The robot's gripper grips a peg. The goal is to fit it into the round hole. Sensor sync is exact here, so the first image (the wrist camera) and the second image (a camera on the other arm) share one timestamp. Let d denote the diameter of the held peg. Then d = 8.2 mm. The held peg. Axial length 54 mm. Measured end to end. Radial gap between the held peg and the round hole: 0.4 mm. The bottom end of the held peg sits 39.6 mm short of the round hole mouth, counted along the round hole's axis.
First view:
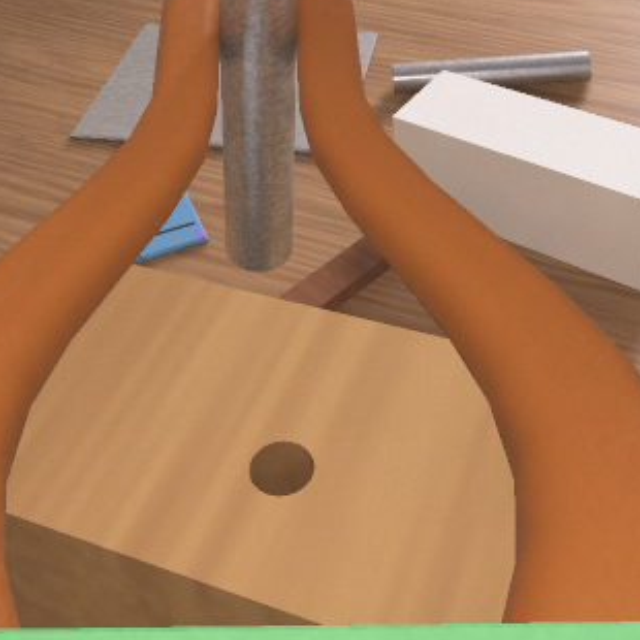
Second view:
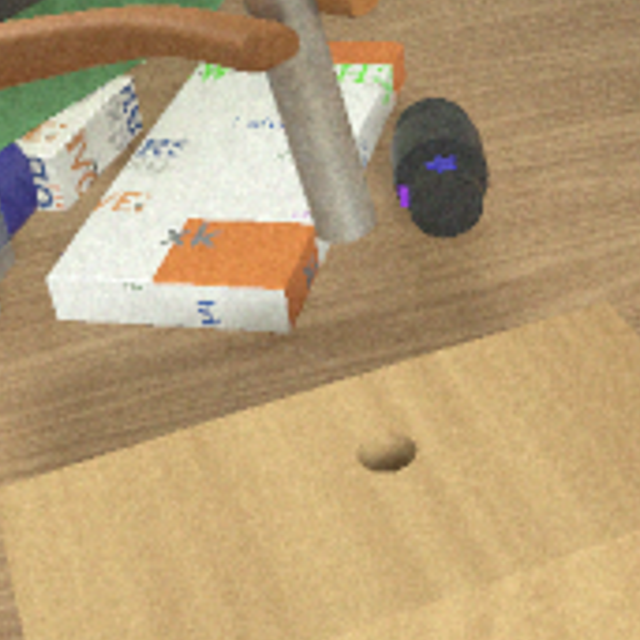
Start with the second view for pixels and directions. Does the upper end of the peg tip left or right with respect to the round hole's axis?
left

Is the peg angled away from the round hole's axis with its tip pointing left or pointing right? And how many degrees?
9° right

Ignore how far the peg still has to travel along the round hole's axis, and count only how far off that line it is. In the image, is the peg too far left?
Yes

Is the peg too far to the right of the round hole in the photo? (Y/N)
N

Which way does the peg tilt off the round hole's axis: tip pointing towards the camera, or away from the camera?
towards

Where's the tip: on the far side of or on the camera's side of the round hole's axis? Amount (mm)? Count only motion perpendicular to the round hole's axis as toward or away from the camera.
1 mm to the far side

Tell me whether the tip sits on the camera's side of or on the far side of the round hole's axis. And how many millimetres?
1 mm to the far side

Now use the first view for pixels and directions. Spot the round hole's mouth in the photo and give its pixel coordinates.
[281, 467]

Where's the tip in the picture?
[259, 245]

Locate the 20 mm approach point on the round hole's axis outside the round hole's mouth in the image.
[267, 356]

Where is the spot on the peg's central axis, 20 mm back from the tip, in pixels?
[258, 118]

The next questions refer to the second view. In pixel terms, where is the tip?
[346, 225]

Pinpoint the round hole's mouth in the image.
[386, 452]

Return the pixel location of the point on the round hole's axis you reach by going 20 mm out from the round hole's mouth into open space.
[375, 346]

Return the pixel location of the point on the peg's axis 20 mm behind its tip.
[306, 91]

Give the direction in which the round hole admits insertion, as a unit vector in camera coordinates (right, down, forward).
[0.06, 0.71, 0.70]

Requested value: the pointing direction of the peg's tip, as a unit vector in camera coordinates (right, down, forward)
[0.21, 0.71, 0.67]

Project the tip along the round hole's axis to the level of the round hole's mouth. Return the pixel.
[373, 448]

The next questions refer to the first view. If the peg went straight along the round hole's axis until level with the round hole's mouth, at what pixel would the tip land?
[288, 480]
